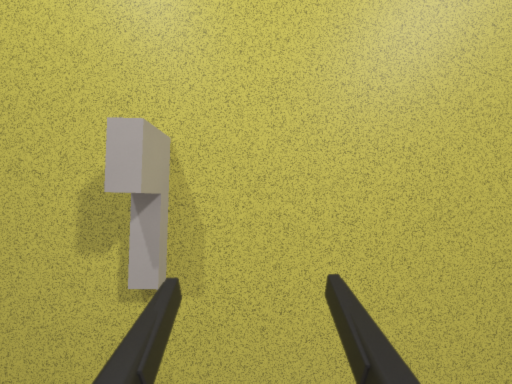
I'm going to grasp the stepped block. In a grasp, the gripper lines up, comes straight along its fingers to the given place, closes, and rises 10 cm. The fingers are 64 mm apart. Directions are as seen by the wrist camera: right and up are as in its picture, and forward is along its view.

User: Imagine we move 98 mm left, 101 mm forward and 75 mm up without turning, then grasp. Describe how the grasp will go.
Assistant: It's held firmly, and lifts cleanly.
